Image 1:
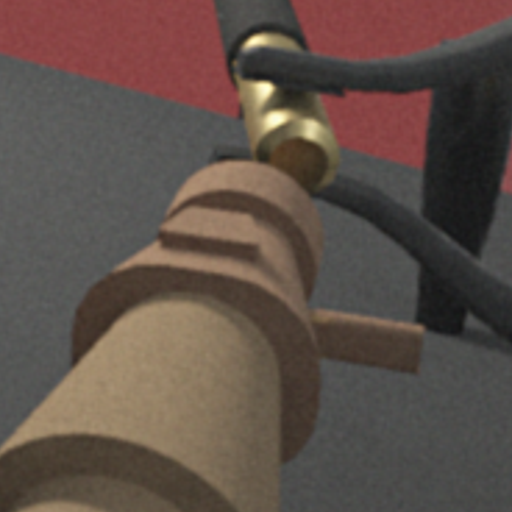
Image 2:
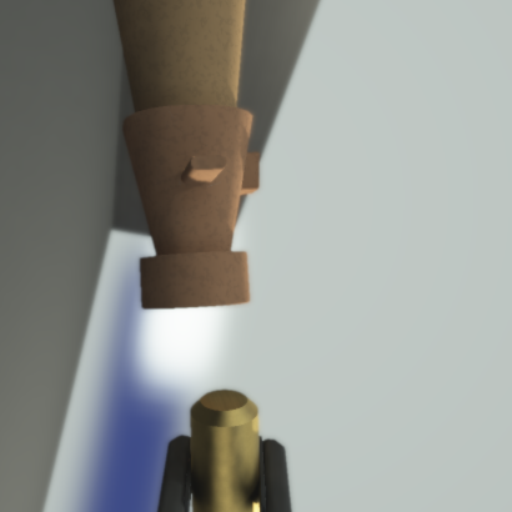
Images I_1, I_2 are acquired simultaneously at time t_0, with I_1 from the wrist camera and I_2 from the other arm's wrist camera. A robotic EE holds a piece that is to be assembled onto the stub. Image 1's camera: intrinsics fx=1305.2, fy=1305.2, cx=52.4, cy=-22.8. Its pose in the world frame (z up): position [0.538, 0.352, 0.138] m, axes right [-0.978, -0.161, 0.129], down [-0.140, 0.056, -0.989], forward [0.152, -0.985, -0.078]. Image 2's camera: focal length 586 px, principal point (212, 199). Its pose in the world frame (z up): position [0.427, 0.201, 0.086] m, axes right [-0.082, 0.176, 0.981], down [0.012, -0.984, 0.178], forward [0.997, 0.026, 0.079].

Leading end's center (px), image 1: (246, 232)
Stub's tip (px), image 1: (298, 164)
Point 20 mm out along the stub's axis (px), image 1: (318, 230)
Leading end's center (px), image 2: (196, 305)
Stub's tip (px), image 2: (224, 399)
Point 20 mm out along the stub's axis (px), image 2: (222, 286)
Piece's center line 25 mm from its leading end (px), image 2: (188, 170)
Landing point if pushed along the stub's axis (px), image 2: (197, 381)
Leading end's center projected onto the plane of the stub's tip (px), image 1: (237, 184)
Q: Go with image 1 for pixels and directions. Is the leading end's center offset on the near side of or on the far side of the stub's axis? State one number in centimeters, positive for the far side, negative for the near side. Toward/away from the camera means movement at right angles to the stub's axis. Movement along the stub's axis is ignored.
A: 0.11
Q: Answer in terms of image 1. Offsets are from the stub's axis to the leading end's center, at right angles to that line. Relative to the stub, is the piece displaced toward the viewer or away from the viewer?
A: Away from the viewer
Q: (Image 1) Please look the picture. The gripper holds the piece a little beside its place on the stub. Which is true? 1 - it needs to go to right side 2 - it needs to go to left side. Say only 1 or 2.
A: 1
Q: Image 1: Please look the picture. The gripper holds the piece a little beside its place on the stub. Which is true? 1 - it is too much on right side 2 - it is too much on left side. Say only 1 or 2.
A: 2
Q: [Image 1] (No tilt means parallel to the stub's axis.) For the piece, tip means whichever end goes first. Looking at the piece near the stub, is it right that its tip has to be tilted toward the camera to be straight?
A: Yes
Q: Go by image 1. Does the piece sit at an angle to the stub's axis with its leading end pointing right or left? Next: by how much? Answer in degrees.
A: 14° right
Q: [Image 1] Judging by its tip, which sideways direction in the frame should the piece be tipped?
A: Left
